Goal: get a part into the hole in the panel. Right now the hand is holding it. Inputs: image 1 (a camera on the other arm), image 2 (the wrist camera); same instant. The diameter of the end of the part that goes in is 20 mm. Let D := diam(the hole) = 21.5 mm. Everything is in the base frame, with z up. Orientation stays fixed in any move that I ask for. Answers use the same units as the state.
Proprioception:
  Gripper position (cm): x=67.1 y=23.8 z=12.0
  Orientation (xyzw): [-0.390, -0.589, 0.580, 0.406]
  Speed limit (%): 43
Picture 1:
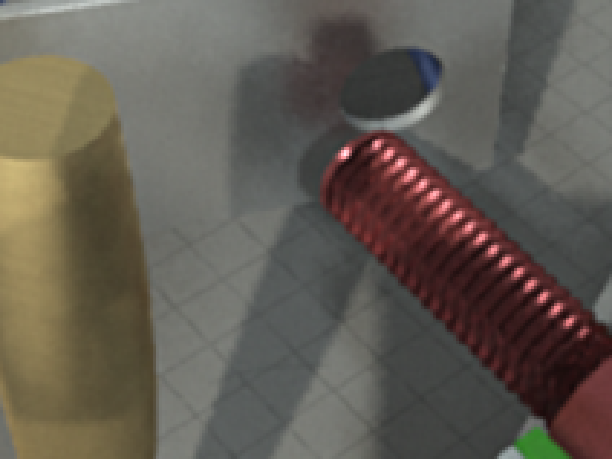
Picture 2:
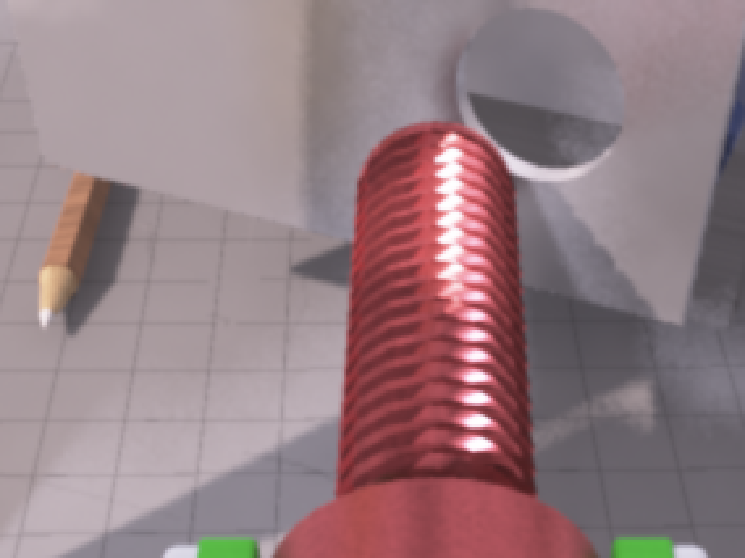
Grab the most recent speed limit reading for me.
43%
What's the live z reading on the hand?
12.0 cm
